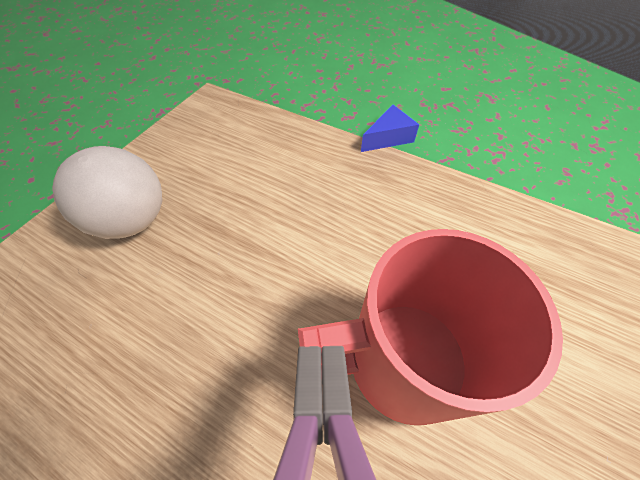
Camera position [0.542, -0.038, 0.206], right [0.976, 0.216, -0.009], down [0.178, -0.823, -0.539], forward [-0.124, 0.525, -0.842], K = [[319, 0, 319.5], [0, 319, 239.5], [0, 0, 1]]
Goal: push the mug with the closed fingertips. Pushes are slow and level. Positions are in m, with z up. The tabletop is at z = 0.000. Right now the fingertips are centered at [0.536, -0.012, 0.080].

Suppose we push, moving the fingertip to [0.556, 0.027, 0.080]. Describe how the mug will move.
It slides, and turns clockwise by about 30° (seen from above).

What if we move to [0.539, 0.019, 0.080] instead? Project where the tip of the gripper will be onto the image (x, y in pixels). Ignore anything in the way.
[343, 288]

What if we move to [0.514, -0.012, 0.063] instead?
[271, 357]

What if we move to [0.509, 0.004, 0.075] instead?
[267, 310]

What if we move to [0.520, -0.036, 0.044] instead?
[274, 426]

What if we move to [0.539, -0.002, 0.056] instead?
[332, 351]

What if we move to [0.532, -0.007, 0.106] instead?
[313, 323]

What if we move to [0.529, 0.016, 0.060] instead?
[319, 306]

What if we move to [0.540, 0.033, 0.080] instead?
[352, 261]
